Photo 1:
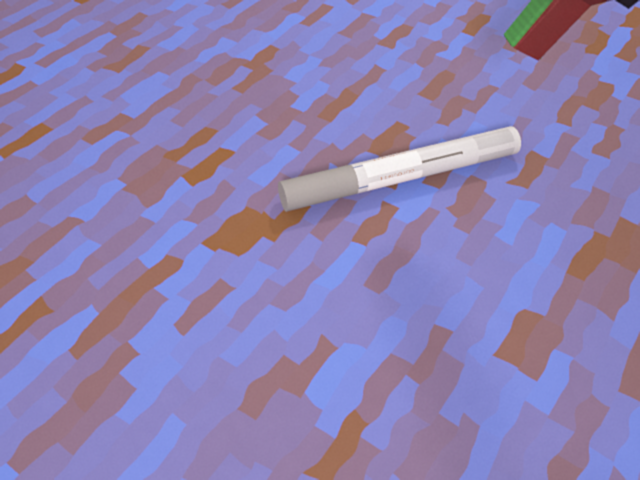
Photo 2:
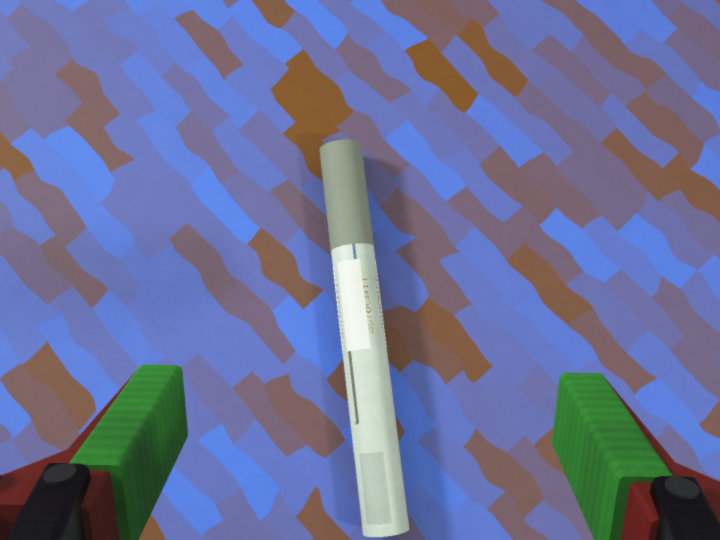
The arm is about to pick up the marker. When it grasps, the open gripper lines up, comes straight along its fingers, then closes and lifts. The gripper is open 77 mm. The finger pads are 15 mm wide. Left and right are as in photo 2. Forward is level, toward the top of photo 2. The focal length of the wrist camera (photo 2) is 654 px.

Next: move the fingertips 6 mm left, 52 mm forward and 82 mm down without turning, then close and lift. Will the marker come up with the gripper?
No

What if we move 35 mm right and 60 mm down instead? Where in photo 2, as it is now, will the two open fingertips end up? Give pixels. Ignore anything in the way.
(358, 400) and (617, 405)

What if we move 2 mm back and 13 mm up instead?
(165, 411) and (571, 419)
